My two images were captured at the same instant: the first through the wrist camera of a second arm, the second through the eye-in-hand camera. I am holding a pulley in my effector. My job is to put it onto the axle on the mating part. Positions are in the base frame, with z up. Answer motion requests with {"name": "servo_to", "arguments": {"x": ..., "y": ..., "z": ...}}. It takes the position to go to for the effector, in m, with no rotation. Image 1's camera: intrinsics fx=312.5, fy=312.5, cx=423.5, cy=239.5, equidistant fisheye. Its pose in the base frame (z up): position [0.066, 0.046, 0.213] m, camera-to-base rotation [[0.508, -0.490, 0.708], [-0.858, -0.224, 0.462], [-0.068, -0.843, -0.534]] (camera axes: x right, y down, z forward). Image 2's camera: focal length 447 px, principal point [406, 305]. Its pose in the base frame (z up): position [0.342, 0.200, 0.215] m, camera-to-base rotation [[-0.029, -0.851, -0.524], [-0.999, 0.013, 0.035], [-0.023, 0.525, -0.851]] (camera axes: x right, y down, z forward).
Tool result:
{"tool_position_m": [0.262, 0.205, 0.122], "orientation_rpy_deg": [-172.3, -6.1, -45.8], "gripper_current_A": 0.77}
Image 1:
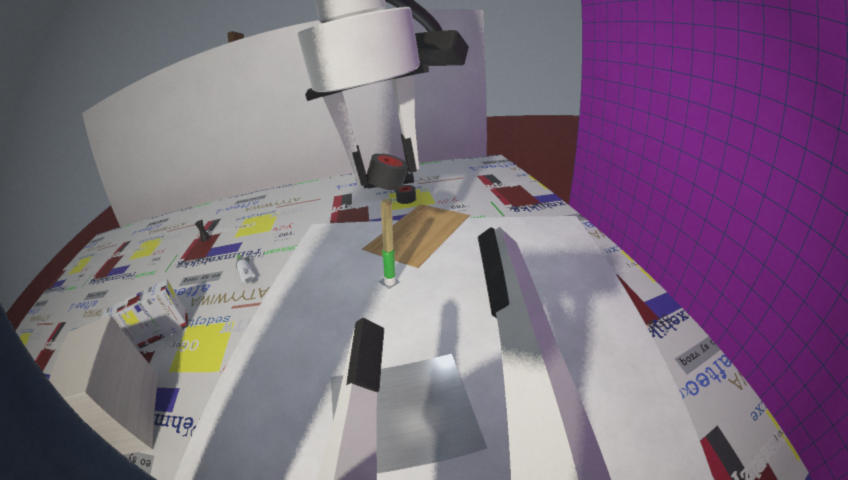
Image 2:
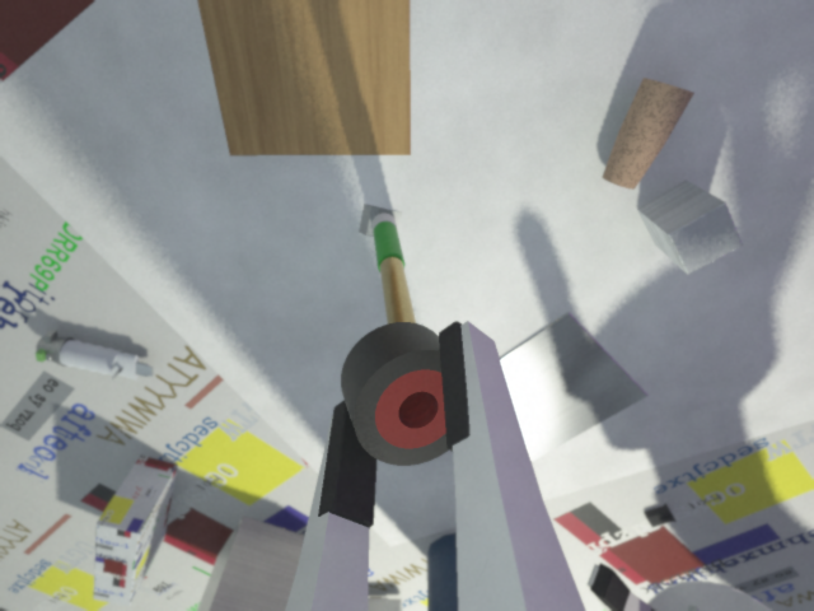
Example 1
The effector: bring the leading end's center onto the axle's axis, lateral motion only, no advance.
{"name": "servo_to", "arguments": {"x": 0.258, "y": 0.201, "z": 0.121}}
